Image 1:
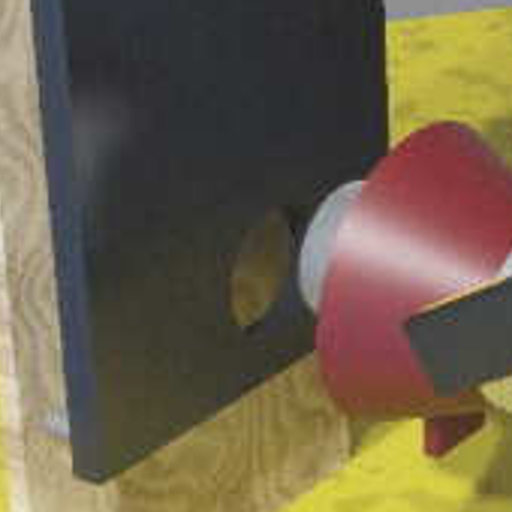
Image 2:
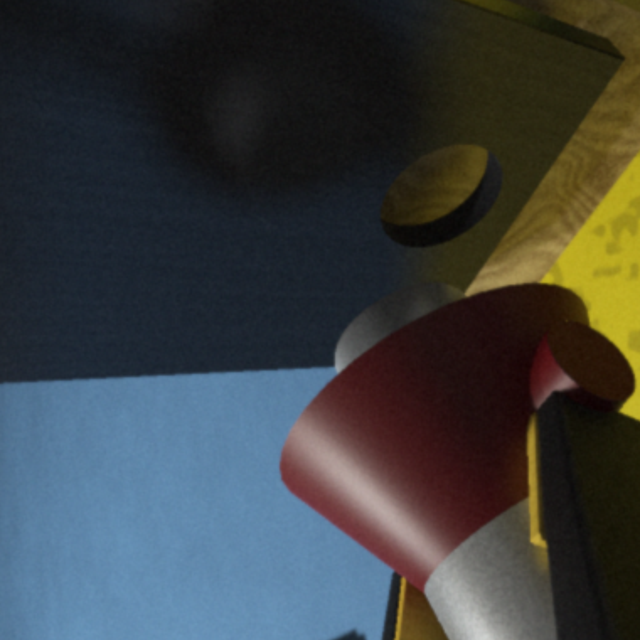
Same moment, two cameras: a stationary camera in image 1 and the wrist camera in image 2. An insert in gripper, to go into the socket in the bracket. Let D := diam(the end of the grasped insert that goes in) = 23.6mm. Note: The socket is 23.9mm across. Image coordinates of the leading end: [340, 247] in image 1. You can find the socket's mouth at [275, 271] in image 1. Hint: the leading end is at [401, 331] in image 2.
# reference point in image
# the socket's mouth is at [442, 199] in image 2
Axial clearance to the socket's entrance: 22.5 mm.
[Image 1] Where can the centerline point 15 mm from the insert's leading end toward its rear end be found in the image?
[414, 273]
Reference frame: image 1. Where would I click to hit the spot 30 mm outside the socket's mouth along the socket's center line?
[415, 314]
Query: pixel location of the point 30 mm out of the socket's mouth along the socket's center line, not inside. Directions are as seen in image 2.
[521, 324]
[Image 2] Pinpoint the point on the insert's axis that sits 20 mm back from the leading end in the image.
[461, 431]
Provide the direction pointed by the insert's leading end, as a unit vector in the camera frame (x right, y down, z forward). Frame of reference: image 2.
[-0.51, -0.75, 0.42]
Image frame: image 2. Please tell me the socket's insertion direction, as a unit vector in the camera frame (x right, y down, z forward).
[-0.46, -0.76, 0.46]
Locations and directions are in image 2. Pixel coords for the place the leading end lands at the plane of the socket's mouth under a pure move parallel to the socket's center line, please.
[349, 234]
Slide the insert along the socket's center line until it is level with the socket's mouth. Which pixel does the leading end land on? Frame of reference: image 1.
[233, 215]
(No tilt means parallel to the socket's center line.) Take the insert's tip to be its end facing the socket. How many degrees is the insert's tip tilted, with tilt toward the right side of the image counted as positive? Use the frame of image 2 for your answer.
-2.9°
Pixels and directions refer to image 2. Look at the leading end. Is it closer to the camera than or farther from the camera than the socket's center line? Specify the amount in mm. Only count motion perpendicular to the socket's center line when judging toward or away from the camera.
4.2 mm closer
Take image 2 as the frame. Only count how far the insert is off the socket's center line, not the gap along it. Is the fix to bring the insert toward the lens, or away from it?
Away from the lens, 4.2 mm.
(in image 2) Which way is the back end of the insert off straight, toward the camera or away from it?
Away from the camera, by 2.2°.
